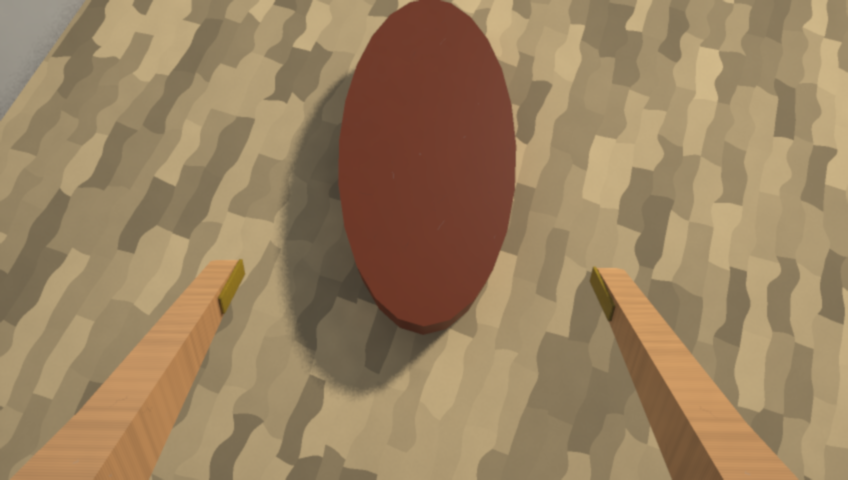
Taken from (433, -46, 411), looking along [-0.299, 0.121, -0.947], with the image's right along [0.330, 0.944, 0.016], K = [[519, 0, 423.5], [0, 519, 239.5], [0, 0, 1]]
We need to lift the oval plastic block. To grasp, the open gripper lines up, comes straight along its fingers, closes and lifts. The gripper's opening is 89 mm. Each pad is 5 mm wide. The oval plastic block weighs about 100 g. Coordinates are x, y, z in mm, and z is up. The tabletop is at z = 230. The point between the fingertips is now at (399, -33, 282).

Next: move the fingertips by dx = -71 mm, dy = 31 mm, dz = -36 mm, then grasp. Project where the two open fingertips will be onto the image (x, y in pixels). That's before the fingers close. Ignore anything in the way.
(314, 91) and (554, 97)

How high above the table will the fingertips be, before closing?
16 mm

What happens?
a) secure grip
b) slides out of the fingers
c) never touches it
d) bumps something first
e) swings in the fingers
a

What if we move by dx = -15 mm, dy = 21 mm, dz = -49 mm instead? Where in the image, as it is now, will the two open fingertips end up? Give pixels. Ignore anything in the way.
(334, 247) and (581, 252)

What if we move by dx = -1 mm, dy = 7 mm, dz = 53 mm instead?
(185, 156) and (733, 169)

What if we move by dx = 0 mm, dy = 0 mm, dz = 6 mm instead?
(237, 260) and (598, 267)

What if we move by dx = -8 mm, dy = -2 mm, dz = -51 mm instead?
(277, 288) and (529, 293)

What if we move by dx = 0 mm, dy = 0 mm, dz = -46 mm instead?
(286, 303) and (548, 308)

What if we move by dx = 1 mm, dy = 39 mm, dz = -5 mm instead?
(391, 230) and (714, 237)

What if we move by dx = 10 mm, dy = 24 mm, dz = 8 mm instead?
(341, 265) and (710, 273)
